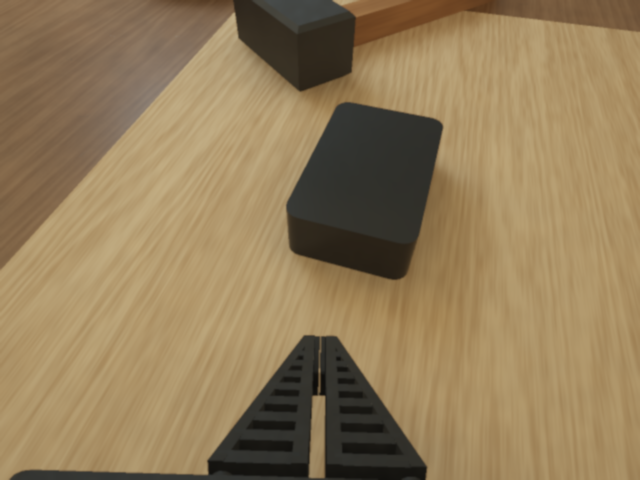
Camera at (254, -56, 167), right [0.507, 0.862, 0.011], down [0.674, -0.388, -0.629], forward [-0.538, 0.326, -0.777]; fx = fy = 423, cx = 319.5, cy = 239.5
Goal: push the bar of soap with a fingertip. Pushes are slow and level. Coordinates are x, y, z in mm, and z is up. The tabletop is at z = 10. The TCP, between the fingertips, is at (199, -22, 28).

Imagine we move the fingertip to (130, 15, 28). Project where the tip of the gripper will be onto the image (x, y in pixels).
(311, 190)

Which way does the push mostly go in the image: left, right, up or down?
up

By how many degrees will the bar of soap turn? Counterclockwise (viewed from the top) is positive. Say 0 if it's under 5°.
-18

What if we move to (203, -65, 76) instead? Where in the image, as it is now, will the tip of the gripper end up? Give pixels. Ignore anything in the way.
(165, 358)

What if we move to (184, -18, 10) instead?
(307, 331)

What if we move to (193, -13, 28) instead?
(331, 321)

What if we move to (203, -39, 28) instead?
(281, 380)

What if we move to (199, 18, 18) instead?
(405, 310)
